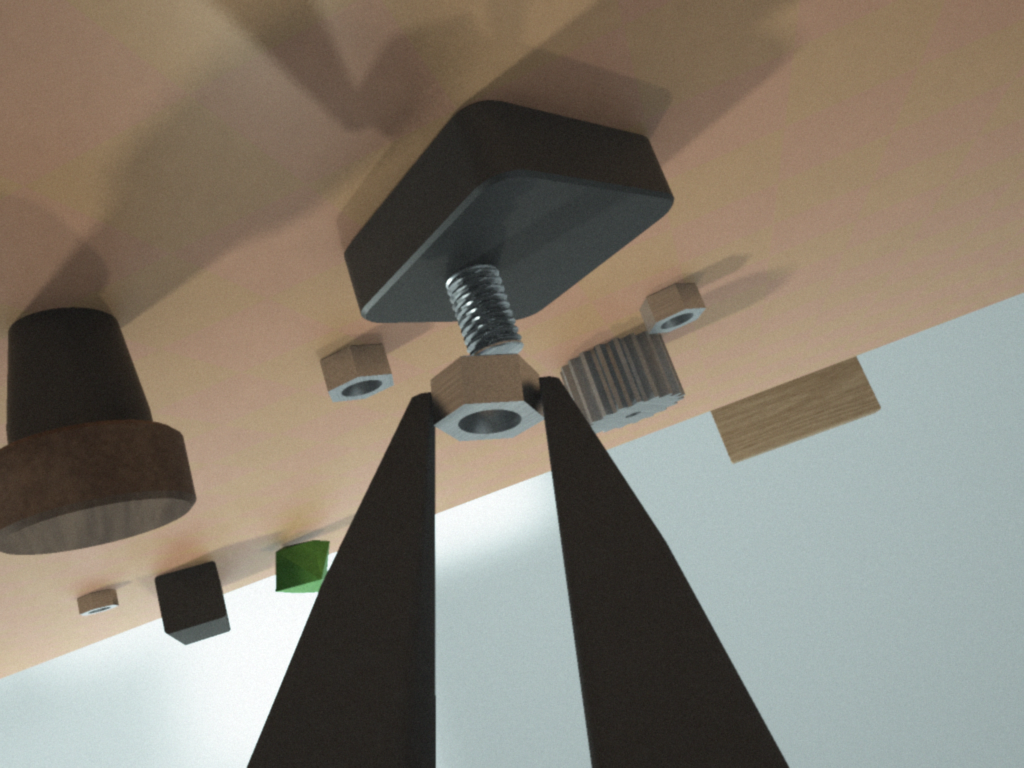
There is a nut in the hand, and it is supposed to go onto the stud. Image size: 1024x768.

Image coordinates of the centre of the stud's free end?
[498, 355]
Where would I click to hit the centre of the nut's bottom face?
[485, 375]
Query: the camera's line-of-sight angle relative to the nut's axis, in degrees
65
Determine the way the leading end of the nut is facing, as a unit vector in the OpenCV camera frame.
[-0.11, -0.90, 0.41]
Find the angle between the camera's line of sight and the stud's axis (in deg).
73
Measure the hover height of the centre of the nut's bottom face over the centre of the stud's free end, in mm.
3.4
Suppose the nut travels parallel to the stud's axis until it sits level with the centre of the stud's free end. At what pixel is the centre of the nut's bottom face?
[479, 357]
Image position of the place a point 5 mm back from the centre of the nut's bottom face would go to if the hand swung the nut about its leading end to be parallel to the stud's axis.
[494, 402]
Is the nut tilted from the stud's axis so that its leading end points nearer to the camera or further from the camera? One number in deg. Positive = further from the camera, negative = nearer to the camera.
10
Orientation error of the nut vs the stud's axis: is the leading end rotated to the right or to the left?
right
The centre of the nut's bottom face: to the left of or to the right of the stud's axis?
left
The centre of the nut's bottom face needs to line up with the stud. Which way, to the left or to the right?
right
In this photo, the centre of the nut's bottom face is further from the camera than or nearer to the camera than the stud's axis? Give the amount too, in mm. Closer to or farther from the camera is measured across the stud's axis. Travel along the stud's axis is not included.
2.1 mm nearer
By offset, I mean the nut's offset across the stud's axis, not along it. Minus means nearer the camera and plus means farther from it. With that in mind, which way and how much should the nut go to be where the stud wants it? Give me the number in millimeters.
+2.1 mm
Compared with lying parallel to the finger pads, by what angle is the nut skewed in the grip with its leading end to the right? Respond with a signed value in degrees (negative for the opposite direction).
0
